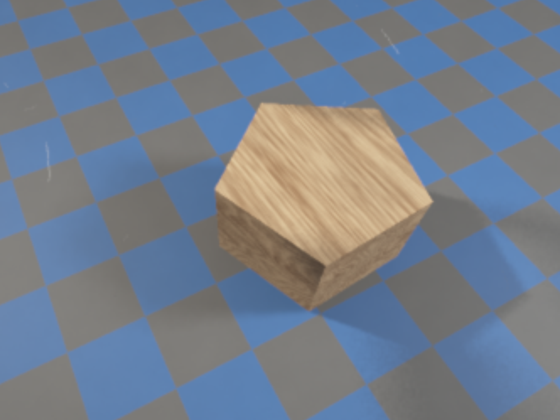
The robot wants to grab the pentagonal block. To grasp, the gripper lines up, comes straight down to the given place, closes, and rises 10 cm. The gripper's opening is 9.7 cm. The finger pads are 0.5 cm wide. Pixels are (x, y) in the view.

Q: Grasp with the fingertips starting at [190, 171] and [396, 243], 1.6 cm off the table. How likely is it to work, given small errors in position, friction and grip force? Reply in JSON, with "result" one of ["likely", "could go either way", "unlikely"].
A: {"result": "unlikely"}
